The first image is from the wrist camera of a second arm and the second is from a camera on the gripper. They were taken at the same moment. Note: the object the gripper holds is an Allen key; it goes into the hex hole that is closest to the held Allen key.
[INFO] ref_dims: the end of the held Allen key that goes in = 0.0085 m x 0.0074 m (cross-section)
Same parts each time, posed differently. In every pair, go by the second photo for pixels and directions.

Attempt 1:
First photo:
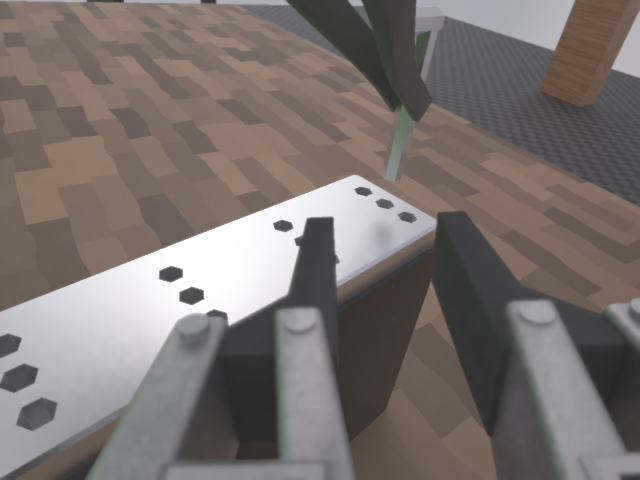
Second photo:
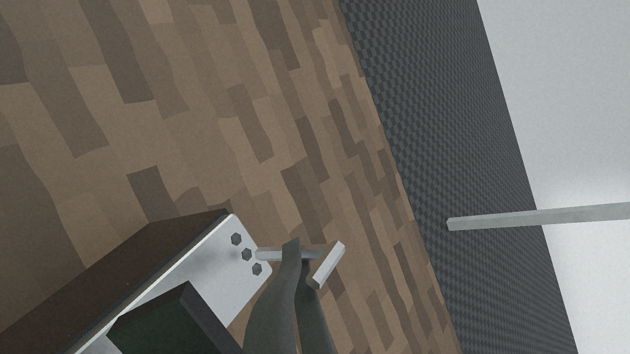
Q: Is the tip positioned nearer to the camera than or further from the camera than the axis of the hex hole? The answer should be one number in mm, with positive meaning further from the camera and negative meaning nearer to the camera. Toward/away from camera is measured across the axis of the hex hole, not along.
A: 0

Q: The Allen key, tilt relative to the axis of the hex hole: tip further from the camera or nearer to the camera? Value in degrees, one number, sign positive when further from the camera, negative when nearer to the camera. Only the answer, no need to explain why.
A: 0.0

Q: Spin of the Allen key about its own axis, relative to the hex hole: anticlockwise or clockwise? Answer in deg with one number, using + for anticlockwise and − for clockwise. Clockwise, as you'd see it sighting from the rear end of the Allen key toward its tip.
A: 0.0

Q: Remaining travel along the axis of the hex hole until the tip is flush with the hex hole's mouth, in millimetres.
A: 13 mm

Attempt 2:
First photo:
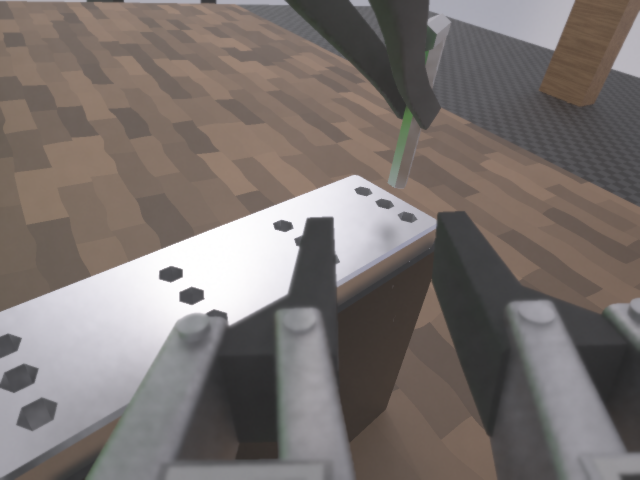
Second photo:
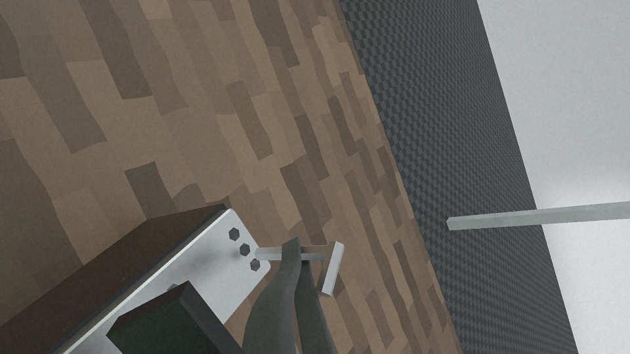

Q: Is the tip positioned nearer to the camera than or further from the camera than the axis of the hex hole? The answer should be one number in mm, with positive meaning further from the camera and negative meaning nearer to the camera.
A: +2

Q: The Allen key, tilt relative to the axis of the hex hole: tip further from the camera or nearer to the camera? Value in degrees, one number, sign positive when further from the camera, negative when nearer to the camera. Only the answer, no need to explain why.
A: -0.3

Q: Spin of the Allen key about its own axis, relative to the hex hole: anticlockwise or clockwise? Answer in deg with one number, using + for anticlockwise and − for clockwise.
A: +22.9

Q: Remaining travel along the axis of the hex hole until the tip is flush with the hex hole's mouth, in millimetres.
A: 12 mm
